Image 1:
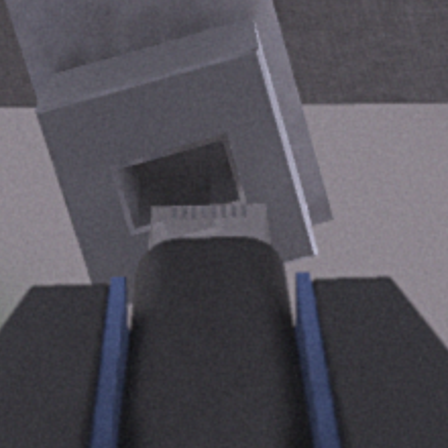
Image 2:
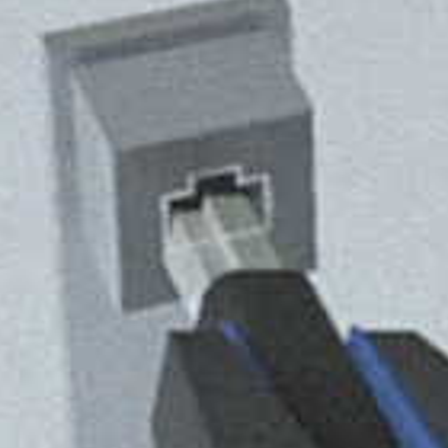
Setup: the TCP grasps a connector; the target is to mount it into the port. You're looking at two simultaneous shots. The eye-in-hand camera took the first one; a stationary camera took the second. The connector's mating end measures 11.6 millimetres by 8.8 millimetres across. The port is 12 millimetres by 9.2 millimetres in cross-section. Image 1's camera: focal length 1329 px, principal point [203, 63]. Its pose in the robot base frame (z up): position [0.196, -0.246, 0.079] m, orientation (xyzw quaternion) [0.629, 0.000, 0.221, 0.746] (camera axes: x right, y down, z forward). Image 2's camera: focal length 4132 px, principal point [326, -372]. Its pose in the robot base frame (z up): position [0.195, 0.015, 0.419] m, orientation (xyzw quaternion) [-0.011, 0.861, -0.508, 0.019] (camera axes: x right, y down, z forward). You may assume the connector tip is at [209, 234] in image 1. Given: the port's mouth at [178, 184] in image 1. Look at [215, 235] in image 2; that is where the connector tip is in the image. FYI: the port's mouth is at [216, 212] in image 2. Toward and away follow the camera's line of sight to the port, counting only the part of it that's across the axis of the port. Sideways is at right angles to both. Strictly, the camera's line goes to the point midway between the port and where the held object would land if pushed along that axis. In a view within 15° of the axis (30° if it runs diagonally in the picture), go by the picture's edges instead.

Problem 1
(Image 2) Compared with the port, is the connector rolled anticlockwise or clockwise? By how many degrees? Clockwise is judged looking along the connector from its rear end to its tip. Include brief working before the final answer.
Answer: Across its tip, its midline runs from [169, 235] to [262, 235]
Matched to the port, that would run from [168, 245] to [263, 225]
So it's rolled about 15° clockwise
=> 15 degrees clockwise

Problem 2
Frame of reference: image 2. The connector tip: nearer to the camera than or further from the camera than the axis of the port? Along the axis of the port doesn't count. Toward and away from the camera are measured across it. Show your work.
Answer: Image 2: tip at [215, 235], port at [216, 212]
Image 1: tip at [209, 234], port at [178, 184]
Let g be the gap along the axis, d the offset away from image 2's camera, and s the offset to the right in image 2
s ≈ -1.3 mm
In image 2 it looks 2.3 mm out along the axis: 0.64 g + 0.77 d = 2.3
In image 1 it looks 4.9 mm out along the axis: 0.31 g - 0.74 d + 0.6 s = 4.9
Solving: g = 8.5 mm, d = -4.1 mm
=> Nearer

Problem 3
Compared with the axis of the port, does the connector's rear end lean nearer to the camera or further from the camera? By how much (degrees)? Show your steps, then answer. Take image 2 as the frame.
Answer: Tip at [215, 235]
30 mm back along its center line: [292, 386]
If it were straight, that would be at [293, 391]
The difference has a component of 4.5 px nearer to the camera
At about 6.8 px/mm, that's 4.5 / 6.8 = 0.7 mm
Its rear end leans asin(0.7 / 30) = 1° that way, so its tip points further from the camera
=> 1 degree nearer
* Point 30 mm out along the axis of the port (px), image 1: [171, 291]
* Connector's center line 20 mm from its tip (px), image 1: [211, 317]
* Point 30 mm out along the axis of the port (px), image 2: [292, 364]
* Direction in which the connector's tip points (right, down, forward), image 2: [-0.31, -0.43, 0.85]
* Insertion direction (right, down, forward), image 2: [-0.31, -0.45, 0.84]
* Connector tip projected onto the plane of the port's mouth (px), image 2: [195, 193]
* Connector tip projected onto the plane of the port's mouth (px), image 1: [209, 207]
